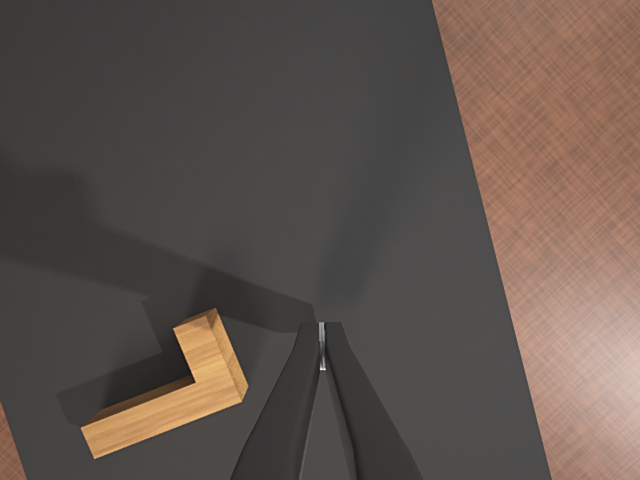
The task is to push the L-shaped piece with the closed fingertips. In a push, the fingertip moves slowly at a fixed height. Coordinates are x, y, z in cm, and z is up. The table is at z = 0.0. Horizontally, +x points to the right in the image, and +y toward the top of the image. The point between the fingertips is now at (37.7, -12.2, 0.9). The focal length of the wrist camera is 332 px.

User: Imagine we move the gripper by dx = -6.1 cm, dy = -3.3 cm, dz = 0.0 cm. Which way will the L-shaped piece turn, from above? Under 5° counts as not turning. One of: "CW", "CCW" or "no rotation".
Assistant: CW
